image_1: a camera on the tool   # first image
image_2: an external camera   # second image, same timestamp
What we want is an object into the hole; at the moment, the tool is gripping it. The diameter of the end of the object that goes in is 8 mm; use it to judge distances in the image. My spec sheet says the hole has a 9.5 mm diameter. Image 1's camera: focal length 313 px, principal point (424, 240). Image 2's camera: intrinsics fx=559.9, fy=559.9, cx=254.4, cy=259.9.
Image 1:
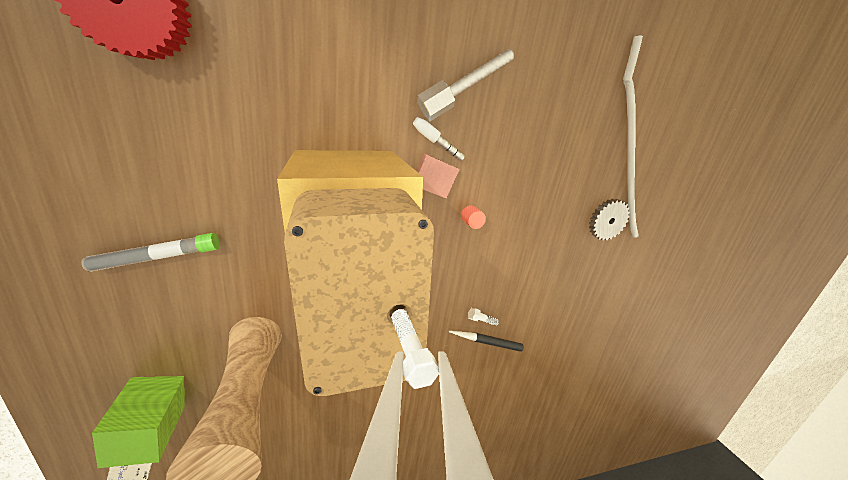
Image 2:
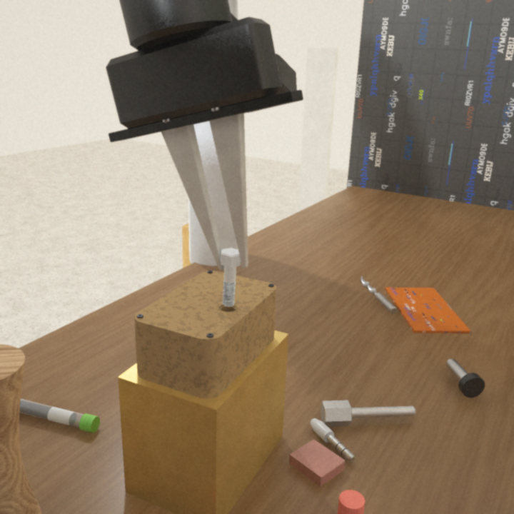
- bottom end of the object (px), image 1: (399, 315)
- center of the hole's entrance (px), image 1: (399, 314)
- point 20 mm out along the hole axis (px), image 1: (409, 342)
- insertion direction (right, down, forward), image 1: [-0.27, -0.40, 0.88]
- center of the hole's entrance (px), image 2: (228, 307)
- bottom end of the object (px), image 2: (228, 304)
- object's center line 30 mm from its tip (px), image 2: (230, 262)
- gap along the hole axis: 2.1 mm
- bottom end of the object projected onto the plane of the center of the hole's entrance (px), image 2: (228, 306)
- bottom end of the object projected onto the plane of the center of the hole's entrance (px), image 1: (398, 312)
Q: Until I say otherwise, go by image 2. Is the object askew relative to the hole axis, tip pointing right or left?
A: left
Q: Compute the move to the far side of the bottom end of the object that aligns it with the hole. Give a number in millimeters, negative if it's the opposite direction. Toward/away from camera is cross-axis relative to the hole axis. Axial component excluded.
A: -1.4
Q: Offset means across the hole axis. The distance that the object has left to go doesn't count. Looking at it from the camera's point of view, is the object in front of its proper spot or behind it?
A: behind
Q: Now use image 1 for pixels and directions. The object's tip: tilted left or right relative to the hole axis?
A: left
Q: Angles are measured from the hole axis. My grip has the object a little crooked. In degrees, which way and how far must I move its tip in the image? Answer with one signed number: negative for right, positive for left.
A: -2.5°
